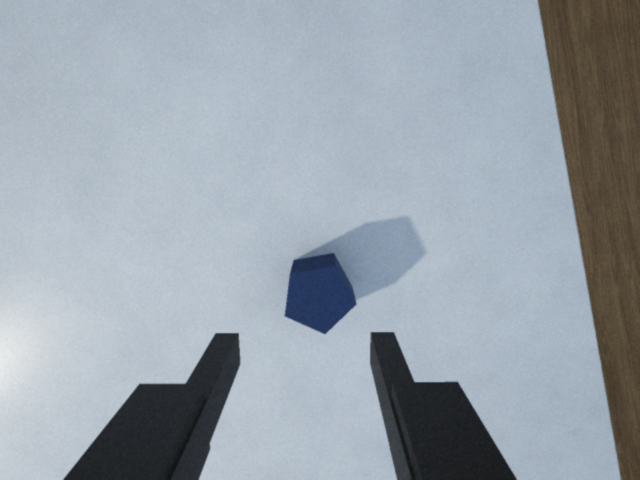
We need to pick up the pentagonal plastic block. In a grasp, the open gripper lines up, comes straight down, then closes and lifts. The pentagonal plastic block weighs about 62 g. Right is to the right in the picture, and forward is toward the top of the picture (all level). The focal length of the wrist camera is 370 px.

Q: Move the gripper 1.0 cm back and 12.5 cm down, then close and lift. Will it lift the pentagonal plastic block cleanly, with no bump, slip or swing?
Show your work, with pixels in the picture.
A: Open fingertips: [276, 274] and [348, 274]
Their height above the table: 2.3 cm
Way in: clear.
The fingers overlap it by 1.3 cm from their tips.
Width at the pads: 4.2 cm
Once gripped, the pads press on it about 20° from head-on.
Weight: about 62 g
Center of mass: [318, 290], 1.6 cm horizontally from the middle of where it's gripped
The pads can hold that.
Answer: Yes.
